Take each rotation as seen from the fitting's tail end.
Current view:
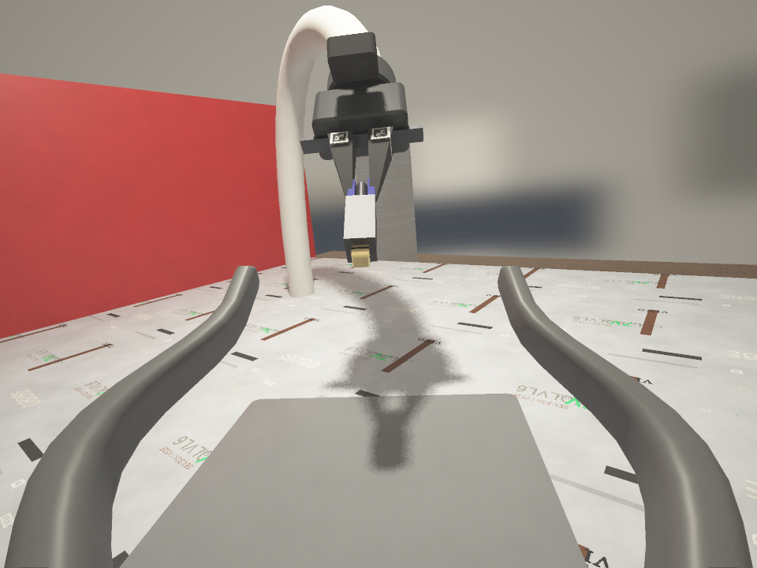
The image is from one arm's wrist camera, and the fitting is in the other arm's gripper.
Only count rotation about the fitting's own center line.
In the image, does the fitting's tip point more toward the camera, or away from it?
toward

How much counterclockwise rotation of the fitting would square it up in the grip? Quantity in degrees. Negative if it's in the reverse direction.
-3.1
